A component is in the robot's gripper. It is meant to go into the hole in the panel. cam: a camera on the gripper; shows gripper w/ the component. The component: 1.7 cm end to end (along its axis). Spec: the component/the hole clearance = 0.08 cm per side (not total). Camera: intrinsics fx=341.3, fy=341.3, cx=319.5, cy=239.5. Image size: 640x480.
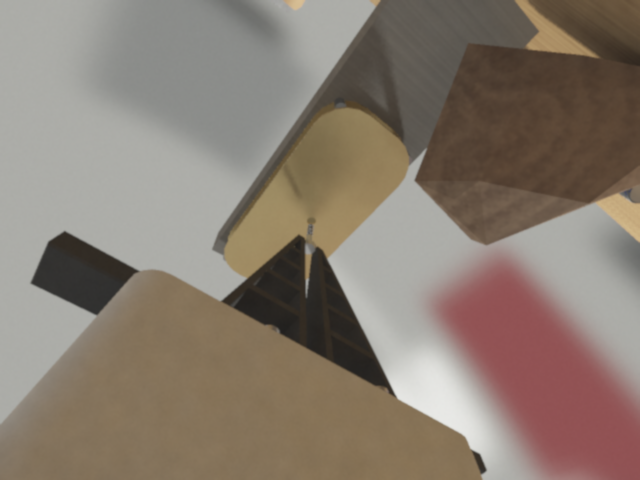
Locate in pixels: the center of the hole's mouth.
(311, 221)

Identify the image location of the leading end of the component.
(310, 225)

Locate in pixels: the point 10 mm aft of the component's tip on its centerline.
(309, 239)

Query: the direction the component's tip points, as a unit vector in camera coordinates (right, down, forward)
[0.07, -0.68, 0.73]

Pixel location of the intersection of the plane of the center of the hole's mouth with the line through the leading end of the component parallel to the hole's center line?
(310, 221)
